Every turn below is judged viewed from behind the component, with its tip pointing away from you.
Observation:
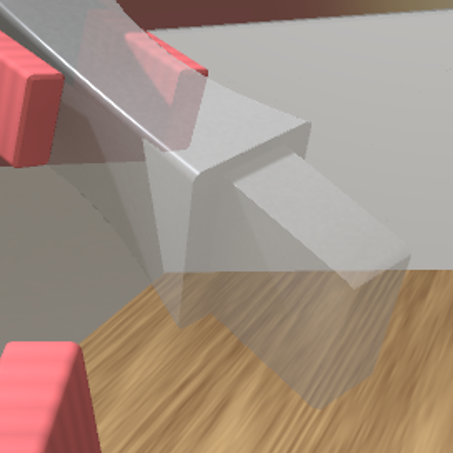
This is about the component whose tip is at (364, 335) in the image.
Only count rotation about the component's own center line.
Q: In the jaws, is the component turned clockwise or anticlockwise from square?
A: Clockwise
